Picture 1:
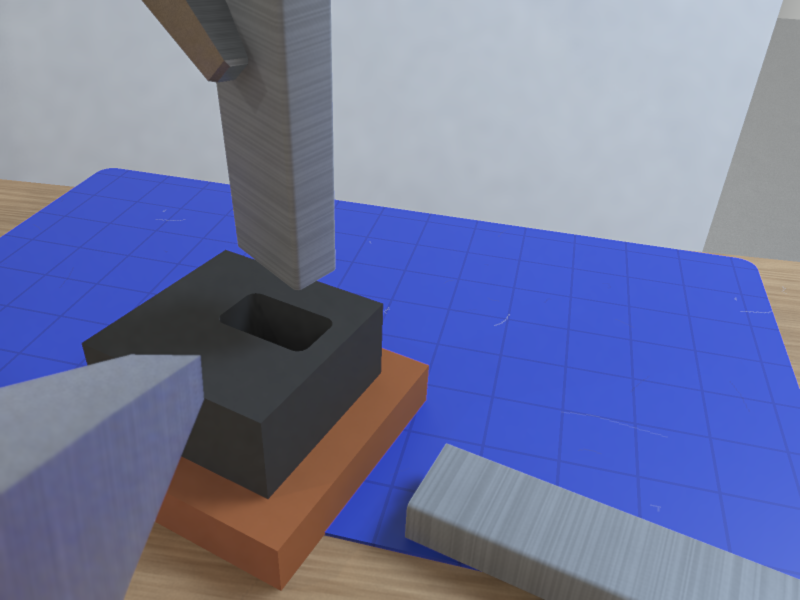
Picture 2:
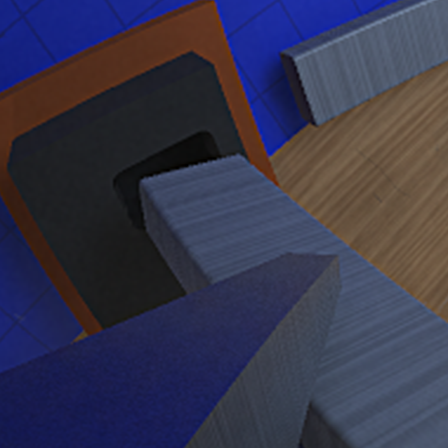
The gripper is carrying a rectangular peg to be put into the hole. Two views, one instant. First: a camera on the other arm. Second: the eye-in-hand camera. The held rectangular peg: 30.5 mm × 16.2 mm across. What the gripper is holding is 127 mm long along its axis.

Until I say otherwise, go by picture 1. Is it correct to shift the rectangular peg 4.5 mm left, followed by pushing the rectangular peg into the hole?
Not yet. Swing the rectangular peg's tail end 8 degrees to the far side, pivoting on its tip. Turn it 16 degrees counterclockwise, as seen from its tail end. Then make that move, and guide it straight in.
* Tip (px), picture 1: x=286, y=256
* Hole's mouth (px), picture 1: x=275, y=320
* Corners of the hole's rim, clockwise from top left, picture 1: x=213, y=320, x=253, y=290, x=337, y=321, x=301, y=354
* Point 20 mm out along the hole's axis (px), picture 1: x=272, y=269
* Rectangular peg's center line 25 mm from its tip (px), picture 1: x=280, y=188
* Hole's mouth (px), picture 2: x=172, y=180
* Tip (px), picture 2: x=194, y=193
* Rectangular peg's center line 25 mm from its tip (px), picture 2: x=231, y=236
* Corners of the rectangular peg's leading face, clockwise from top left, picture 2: x=137, y=180, x=243, y=153, x=246, y=205, x=147, y=235
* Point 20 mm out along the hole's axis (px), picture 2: x=186, y=204
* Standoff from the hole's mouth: 24.0 mm
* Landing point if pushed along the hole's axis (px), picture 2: x=176, y=166
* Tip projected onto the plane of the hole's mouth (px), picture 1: x=289, y=318
